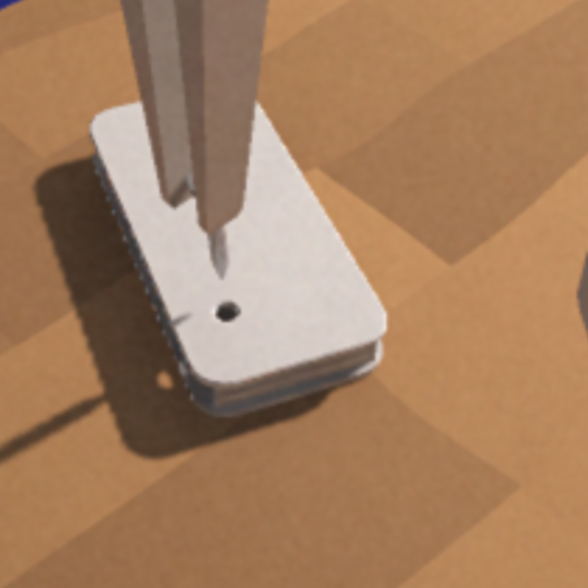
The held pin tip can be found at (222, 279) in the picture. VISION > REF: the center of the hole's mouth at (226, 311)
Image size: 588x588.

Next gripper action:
Swing the held pin's back end 4° right and 3° to the far side, pivoting on its tip. Shift the held pin 0.38 cm to the near side. Then slide it straight in.
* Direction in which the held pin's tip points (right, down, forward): [0.08, 0.60, 0.80]
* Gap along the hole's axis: 0.54 cm
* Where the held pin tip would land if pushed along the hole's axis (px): (223, 297)
